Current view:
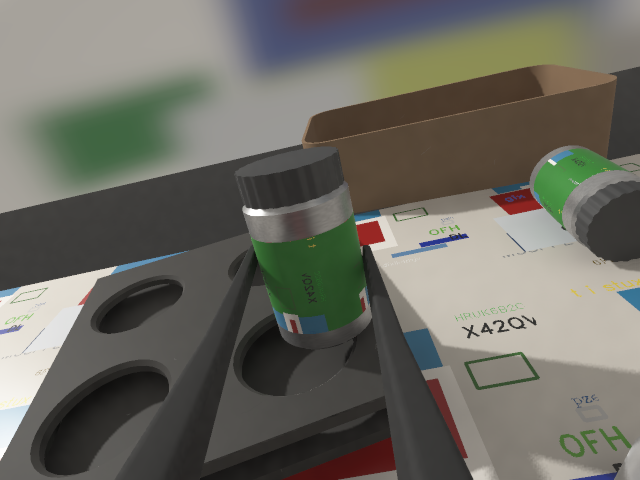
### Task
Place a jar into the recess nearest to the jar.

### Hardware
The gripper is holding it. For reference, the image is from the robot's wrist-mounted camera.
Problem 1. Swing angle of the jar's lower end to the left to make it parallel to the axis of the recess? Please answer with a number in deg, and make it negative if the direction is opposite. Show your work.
Lower end at (326, 321)
50 mm back along its center line: (300, 218)
If it were straight, that would be at (299, 222)
The difference has a component of 2.9 px to the right
At about 2.53 px/mm, that's 2.9 / 2.53 = 1.1 mm
Its tail end leans asin(1.1 / 50) = 1° that way, so its lower end points to the left
Answer: -1

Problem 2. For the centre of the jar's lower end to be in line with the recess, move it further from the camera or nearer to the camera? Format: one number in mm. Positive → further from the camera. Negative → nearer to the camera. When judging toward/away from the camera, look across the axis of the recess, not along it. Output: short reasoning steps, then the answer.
Lower end at (326, 321), recess at (294, 344)
Gap along the axis ≈ 2.0 mm
Pushed straight in, it lands at (327, 324)
Its miss has a component of 8.2 px further from the camera
Scale that way ≈ 1.48 px/mm
Offset = 8.2 / 1.48 = 5.5 mm
Answer: -5.5

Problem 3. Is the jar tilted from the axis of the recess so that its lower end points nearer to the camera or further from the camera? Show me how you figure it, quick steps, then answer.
If it were straight, the jar would be seen about 51° from end-on
It's seen about 57° from end-on
Its tail end leans 57 - 51 = 6° further from the camera, so its lower end points nearer to the camera
Answer: Nearer
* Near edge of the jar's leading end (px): (336, 346)
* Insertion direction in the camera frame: [0.21, 0.86, 0.47]
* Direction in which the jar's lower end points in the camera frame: [0.21, 0.90, 0.38]
